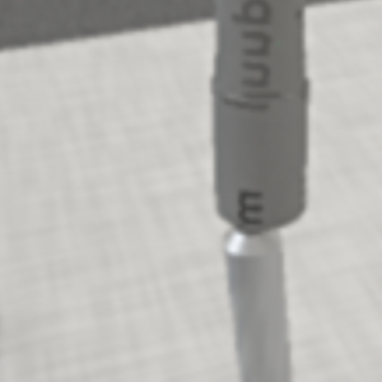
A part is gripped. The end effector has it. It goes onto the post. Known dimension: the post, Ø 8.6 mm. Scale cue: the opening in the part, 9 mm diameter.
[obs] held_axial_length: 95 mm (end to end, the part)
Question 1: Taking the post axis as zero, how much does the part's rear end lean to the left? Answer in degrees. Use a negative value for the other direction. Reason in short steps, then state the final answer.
Bottom at x=260, y=207
20 mm back along its center line: x=260, y=75
If it were straight, that would be at x=248, y=78
The difference has a component of 11.8 px to the right
At about 7.78 px/mm, that's 11.8 / 7.78 = 1.5 mm
Its rear end leans asin(1.5 / 20) = 4° that way, so its bottom points to the left
Final answer: -4
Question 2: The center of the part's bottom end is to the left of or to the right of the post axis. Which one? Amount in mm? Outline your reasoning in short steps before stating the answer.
Bottom at x=260, y=207, post at x=250, y=226
Gap along the axis ≈ 2.7 mm
Pushed straight on, it lands at x=262, y=223
Its miss has a component of 11.8 px to the right
Scale that way ≈ 7.04 px/mm
Offset = 11.8 / 7.04 = 1.7 mm
Final answer: 1.7 mm right
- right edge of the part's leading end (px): x=305, y=206
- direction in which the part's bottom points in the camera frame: [-0.06, 0.84, 0.54]
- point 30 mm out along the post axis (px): x=230, y=27
